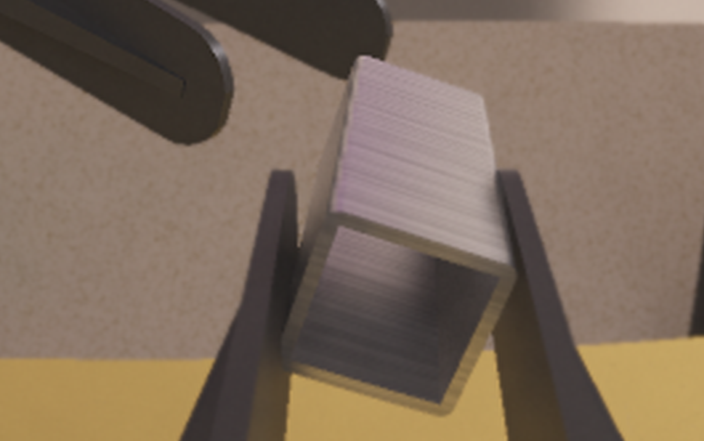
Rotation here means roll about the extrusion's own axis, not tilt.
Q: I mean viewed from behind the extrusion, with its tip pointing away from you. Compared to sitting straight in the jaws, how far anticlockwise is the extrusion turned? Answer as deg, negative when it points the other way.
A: -19
